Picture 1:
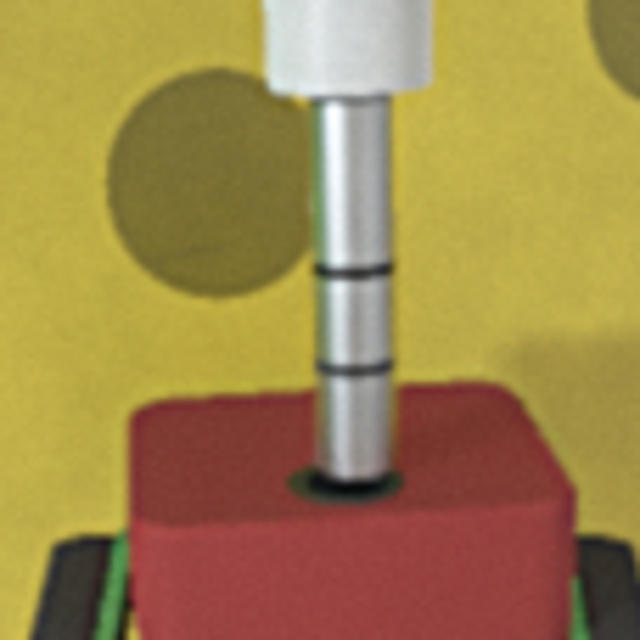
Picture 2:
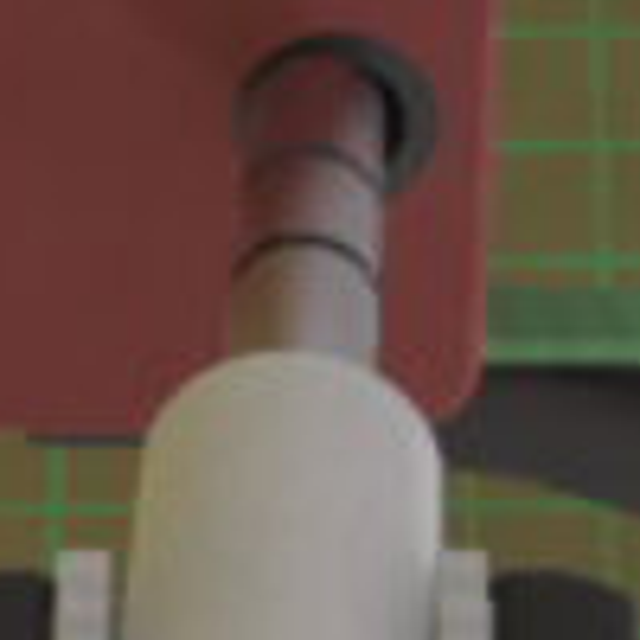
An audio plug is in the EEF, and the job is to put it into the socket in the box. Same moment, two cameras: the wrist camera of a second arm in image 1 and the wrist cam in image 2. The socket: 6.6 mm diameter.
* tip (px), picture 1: (357, 474)
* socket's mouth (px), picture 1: (346, 482)
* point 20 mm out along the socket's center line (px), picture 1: (341, 233)
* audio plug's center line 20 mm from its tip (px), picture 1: (352, 224)
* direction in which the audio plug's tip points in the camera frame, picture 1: [0.03, 0.89, 0.45]
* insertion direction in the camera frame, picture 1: [0.02, 0.87, 0.48]
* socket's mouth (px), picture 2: (335, 124)
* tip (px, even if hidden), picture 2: (316, 106)
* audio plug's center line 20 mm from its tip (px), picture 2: (300, 340)
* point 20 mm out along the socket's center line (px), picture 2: (342, 359)
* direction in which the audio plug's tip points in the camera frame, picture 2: [0.04, -0.53, 0.85]
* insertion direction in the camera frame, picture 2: [0.00, -0.53, 0.85]
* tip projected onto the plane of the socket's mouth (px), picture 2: (316, 104)
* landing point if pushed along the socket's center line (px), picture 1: (357, 476)

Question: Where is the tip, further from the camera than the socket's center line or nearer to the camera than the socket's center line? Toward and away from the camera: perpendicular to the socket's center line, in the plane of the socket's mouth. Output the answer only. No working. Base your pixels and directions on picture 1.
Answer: further

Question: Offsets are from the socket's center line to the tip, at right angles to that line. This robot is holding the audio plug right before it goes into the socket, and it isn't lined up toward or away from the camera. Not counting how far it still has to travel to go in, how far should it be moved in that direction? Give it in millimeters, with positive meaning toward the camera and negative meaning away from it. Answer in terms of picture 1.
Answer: +1.0 mm

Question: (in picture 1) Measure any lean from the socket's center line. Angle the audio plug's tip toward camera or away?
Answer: away

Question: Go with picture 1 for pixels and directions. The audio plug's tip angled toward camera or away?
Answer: toward

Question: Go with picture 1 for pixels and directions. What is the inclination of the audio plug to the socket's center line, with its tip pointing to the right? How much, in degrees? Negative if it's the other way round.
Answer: 0
